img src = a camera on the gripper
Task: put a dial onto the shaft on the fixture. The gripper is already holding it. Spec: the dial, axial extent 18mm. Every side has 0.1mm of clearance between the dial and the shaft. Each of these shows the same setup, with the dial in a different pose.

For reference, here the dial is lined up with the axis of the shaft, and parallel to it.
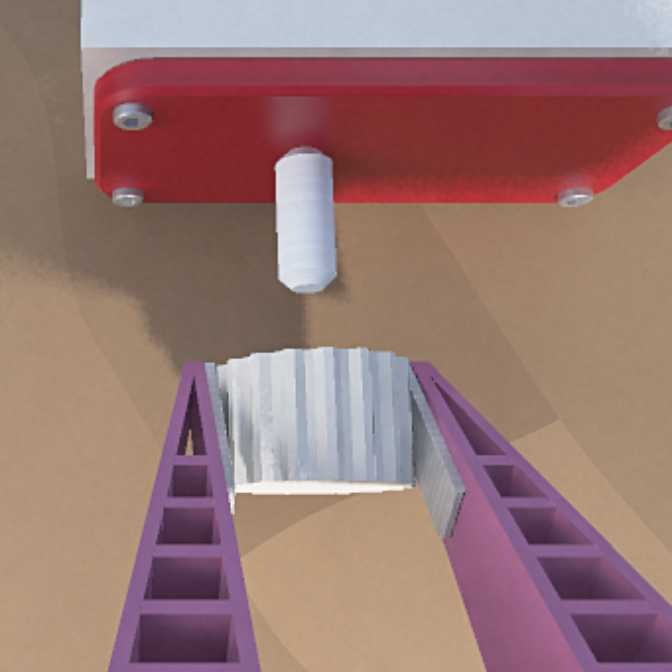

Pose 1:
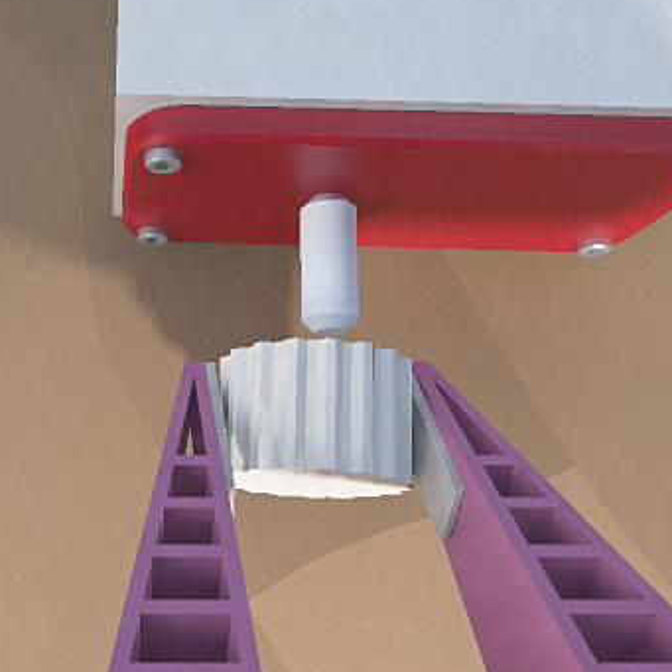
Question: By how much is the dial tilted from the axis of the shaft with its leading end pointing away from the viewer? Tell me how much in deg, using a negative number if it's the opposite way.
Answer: 3
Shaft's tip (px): (330, 332)
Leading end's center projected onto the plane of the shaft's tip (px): (313, 326)
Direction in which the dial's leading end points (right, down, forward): [0.07, -0.97, 0.23]

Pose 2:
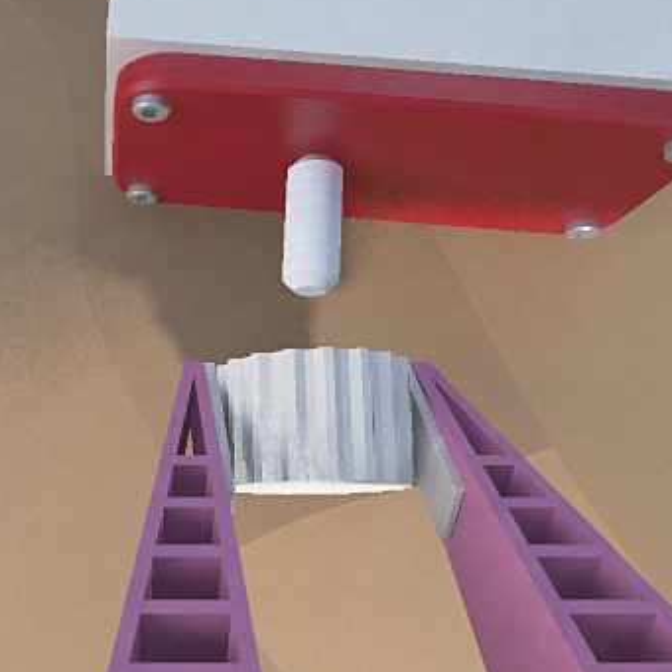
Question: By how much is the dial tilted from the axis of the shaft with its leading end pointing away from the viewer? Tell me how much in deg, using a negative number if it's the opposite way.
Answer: -3
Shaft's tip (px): (310, 291)
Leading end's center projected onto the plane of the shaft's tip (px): (314, 286)
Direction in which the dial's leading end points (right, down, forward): [0.00, -0.99, 0.17]

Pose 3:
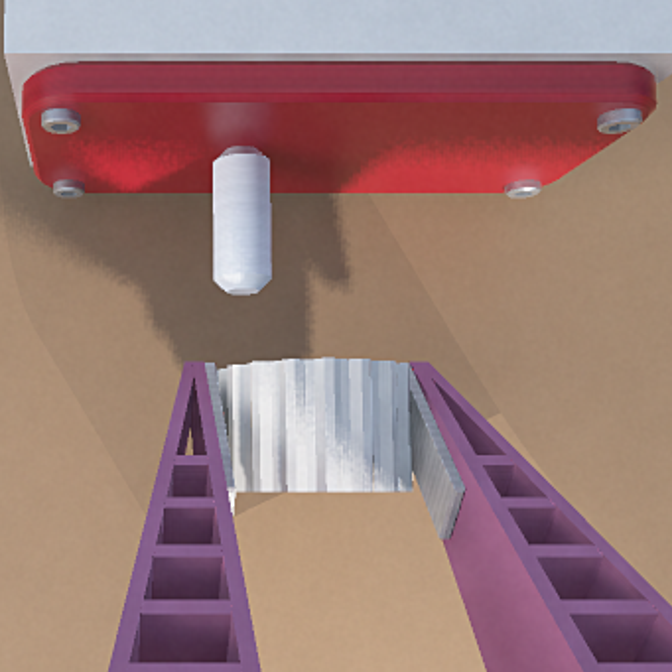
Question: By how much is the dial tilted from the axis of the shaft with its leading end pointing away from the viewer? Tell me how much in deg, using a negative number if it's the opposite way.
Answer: 0
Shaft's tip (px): (242, 291)
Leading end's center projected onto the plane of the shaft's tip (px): (309, 291)
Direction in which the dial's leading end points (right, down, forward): [0.00, -1.00, 0.09]

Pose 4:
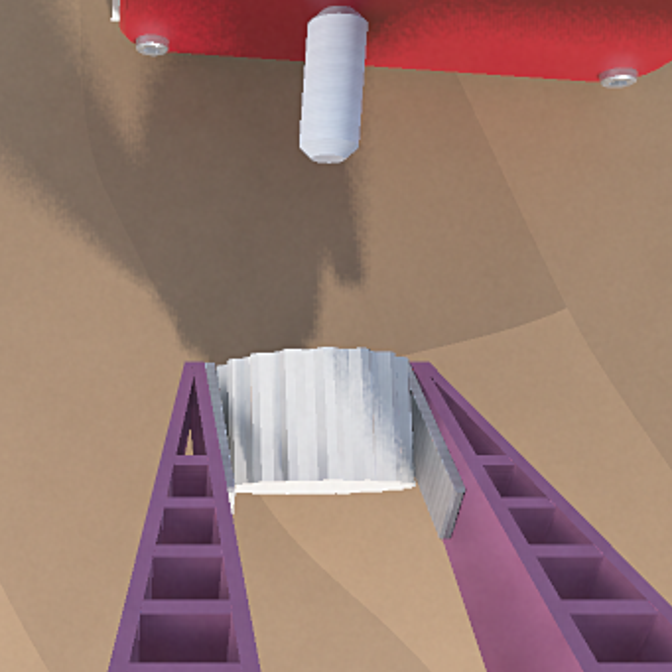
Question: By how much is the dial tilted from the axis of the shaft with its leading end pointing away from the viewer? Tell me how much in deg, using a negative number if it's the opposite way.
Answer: 9
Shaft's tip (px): (327, 158)
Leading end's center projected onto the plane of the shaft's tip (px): (325, 161)
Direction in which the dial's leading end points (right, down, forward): [0.00, -0.99, 0.17]

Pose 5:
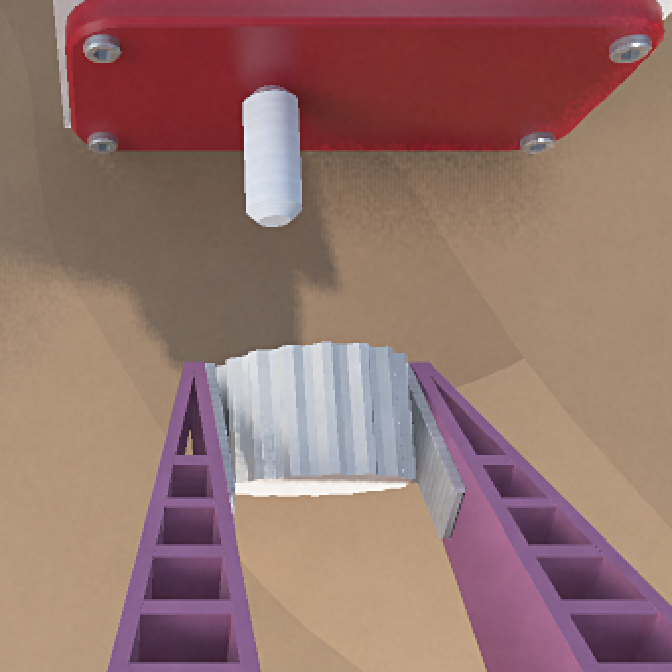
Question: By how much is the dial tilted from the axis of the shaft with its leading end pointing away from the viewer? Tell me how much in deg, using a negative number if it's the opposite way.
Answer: 1
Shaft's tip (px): (274, 220)
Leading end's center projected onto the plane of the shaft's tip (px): (303, 216)
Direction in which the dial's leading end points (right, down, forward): [-0.02, -0.98, 0.20]

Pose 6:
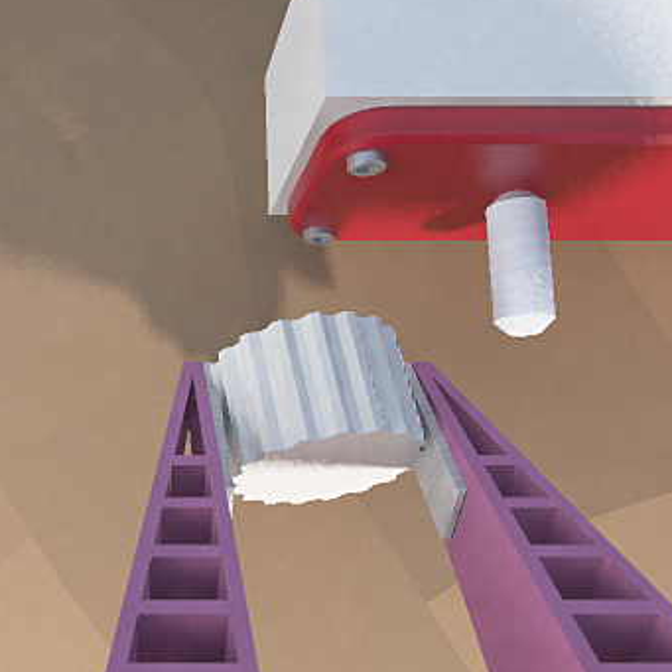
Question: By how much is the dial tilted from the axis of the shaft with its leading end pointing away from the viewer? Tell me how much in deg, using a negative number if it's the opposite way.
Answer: 13
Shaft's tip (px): (525, 332)
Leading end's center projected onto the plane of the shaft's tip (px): (300, 331)
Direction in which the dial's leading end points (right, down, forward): [-0.12, -0.90, 0.42]

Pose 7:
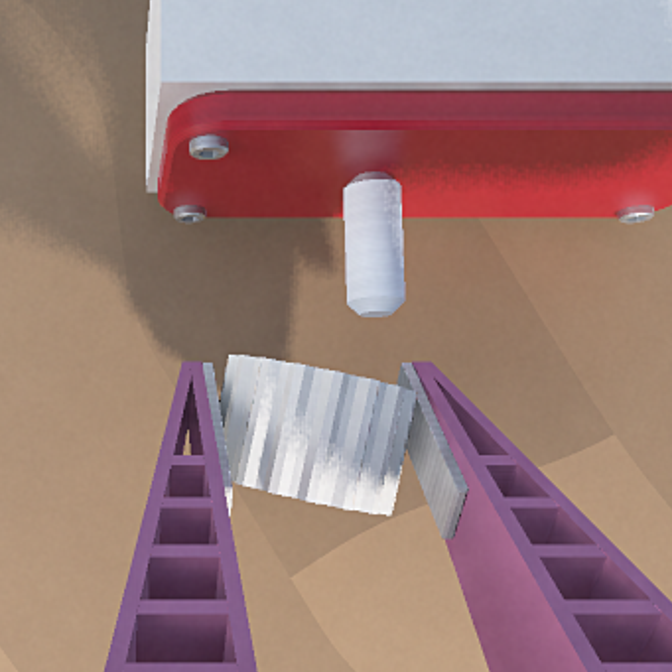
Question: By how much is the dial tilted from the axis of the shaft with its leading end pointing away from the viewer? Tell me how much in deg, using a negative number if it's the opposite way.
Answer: -4
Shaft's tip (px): (376, 314)
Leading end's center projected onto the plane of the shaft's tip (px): (319, 310)
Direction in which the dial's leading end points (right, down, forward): [0.21, -0.98, -0.01]
